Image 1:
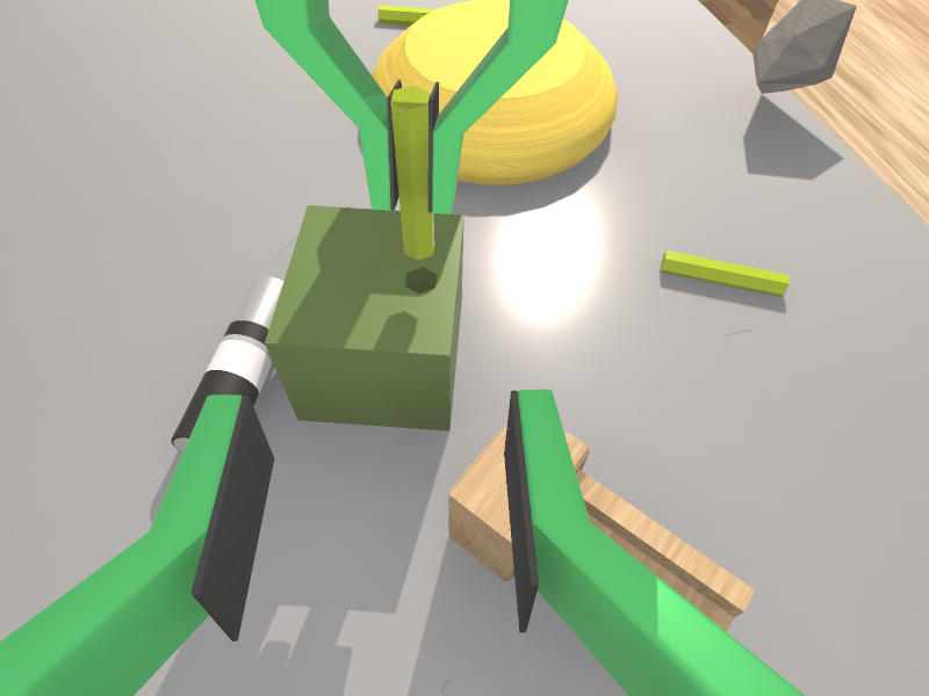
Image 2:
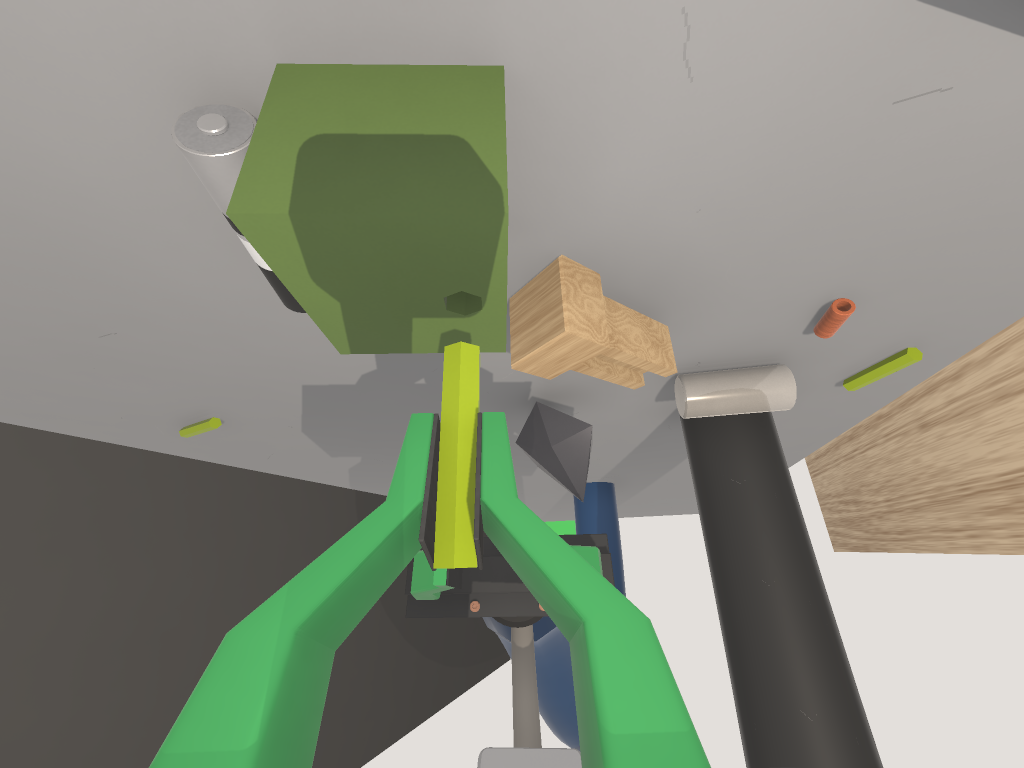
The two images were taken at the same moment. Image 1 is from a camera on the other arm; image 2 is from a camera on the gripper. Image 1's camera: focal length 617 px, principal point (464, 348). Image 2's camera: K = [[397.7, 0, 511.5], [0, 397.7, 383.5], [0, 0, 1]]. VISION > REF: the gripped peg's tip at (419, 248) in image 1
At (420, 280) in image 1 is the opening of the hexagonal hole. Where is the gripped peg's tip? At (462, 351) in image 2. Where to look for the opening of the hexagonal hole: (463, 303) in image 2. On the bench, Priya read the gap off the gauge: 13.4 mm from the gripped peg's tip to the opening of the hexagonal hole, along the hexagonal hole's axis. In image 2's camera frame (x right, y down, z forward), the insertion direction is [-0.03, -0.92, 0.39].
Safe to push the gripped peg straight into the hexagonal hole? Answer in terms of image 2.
Yes. It's lined up and straight, so guide it straight in.
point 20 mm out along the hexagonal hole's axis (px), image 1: (418, 231)
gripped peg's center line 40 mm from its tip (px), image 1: (412, 124)
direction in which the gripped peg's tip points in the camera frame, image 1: [-0.02, 0.57, 0.82]
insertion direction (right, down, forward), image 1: [-0.02, 0.57, 0.82]
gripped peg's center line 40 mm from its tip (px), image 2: (457, 530)
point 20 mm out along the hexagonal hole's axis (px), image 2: (461, 376)
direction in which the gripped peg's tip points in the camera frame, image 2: [-0.02, -0.92, 0.40]
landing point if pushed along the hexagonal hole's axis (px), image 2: (464, 303)
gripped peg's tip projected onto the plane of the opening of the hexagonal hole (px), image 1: (421, 279)
